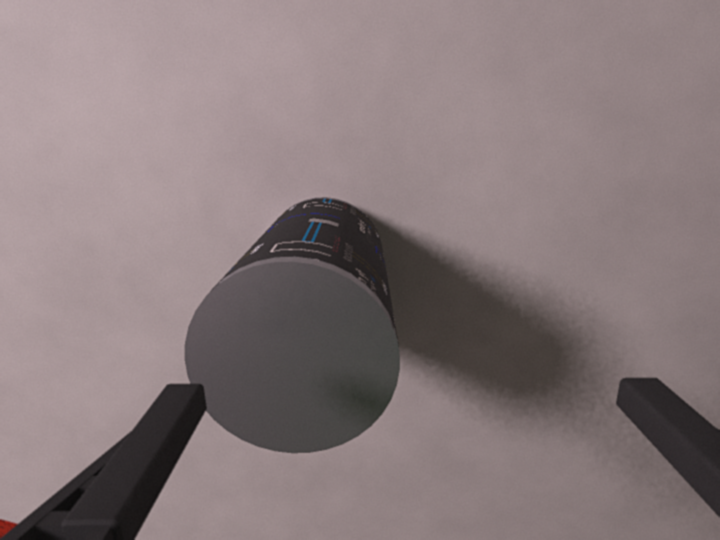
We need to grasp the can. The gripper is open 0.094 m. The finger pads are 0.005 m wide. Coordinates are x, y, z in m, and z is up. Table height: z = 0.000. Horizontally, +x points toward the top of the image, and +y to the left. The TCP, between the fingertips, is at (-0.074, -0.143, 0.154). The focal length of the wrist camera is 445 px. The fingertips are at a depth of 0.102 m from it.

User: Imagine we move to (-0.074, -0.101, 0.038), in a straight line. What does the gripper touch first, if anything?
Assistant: The can

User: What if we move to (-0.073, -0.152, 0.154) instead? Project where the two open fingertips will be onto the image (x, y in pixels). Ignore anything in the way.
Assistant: (247, 394) and (659, 389)

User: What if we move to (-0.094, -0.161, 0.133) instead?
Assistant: (300, 412) and (627, 408)

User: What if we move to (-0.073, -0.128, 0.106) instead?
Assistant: (209, 310) and (492, 306)

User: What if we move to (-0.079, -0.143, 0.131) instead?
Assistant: (235, 362) and (568, 358)

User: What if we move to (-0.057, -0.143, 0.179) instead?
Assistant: (146, 391) and (715, 383)

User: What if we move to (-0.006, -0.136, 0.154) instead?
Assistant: (128, 75) and (643, 64)
